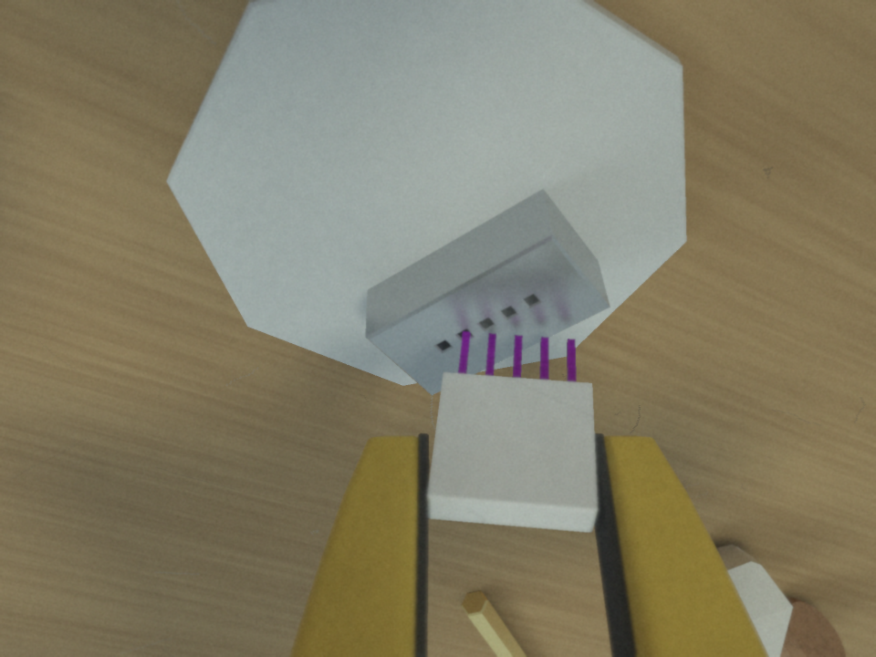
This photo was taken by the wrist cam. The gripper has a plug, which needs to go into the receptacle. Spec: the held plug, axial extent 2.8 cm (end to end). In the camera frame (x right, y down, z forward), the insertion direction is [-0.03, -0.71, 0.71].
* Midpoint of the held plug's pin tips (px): (518, 337)
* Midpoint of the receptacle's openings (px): (486, 324)
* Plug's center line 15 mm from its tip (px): (514, 425)
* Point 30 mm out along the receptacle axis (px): (507, 518)
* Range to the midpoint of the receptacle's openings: 11.1 cm
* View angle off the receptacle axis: 45°
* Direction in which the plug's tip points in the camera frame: [0.10, -0.70, 0.70]
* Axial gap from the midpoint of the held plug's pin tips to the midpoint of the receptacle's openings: 1.1 mm
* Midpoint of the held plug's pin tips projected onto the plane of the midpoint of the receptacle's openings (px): (517, 331)
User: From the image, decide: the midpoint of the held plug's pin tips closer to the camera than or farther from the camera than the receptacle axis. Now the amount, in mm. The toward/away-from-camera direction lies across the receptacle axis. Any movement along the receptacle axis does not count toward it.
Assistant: 2.1 mm farther
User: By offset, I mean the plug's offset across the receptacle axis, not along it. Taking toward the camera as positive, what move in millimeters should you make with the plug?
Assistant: 2.1 mm
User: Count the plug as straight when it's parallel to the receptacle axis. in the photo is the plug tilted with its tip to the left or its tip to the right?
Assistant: right
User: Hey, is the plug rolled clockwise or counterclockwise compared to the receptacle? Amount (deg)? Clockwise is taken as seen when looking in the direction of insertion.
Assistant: 36° clockwise
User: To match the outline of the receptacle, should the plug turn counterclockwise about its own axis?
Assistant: Yes
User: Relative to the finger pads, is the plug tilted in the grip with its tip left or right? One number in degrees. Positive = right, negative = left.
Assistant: +6
